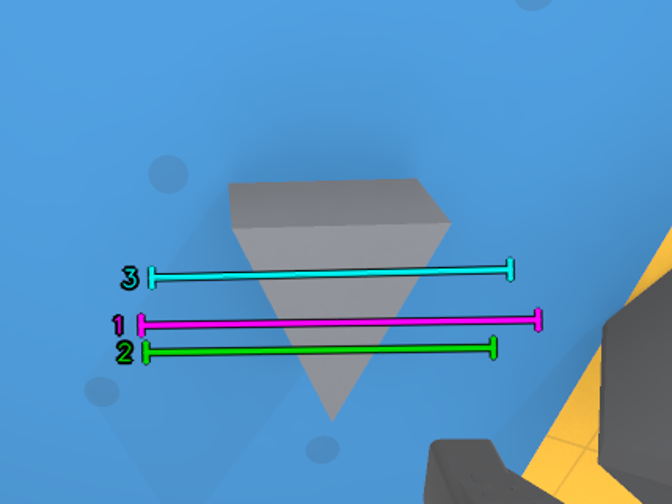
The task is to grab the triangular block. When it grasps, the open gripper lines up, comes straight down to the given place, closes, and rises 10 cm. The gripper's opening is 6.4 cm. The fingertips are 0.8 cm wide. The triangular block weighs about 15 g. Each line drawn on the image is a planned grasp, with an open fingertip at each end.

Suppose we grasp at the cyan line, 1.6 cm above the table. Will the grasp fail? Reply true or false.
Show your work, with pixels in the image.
Open fingertips: [151, 277] and [510, 269]
Way in: clear.
The fingers overlap it by 0.8 cm from their tips.
Width at the pads: 2.8 cm
Once gripped, the pads press on it about 25° from head-on.
Weight: about 15 g
Center of mass: [328, 268], 0.1 cm horizontally from the middle of where it's gripped
The pads can hold that.
Answer: false
